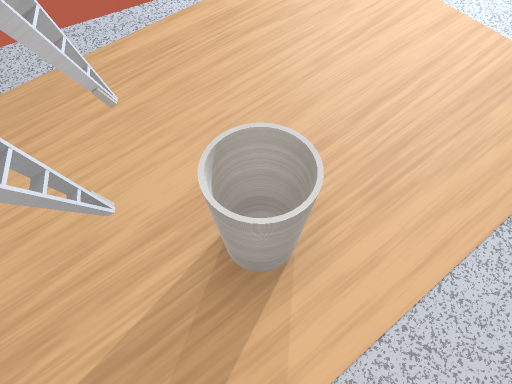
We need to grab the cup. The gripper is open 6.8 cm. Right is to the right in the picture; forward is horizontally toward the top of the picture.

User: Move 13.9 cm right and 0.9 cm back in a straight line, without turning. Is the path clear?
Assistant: Yes
